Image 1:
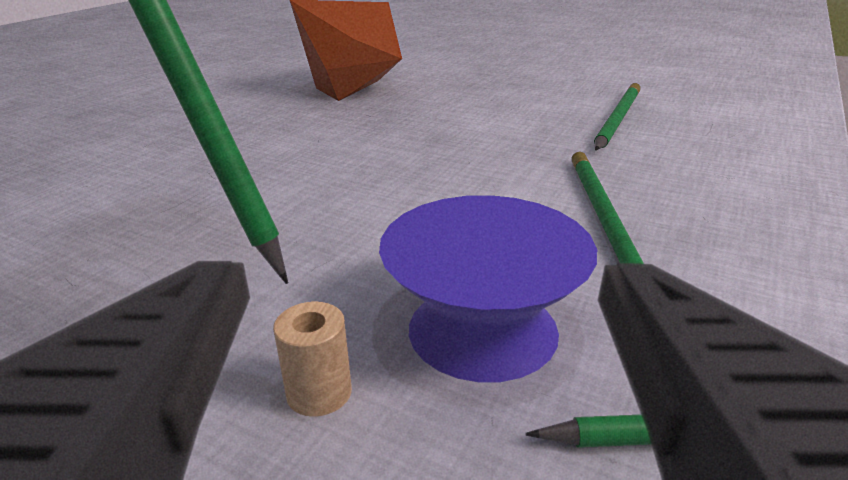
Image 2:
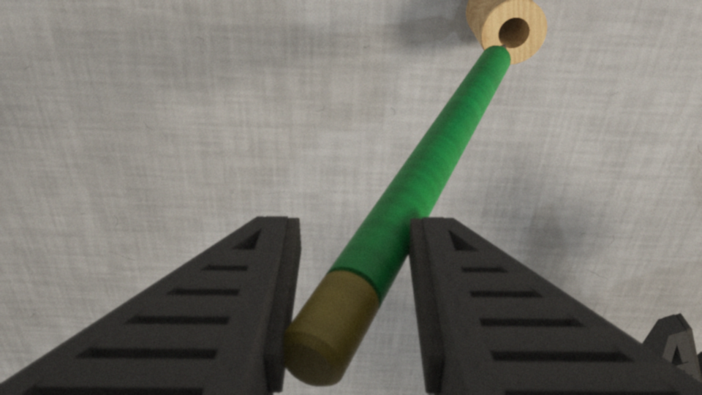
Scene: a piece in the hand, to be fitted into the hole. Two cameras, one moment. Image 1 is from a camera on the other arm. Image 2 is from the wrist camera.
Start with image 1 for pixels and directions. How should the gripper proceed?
Tilt the piece's tail end 16° right and 16° towards the camera, pivoting on its leading end. Shift the piece 4.8 mm right and 4.0 mm towards the camera. Then guide it straight in.
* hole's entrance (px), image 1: [308, 322]
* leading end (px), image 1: [287, 283]
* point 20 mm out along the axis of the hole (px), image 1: [301, 270]
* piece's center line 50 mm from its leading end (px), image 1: [213, 134]
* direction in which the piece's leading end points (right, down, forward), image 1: [0.35, 0.88, 0.32]
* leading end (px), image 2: [504, 45]
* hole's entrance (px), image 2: [513, 33]
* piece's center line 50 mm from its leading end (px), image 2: [470, 100]
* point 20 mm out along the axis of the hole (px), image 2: [529, 51]
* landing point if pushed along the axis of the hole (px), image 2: [495, 33]
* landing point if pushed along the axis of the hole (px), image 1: [292, 317]
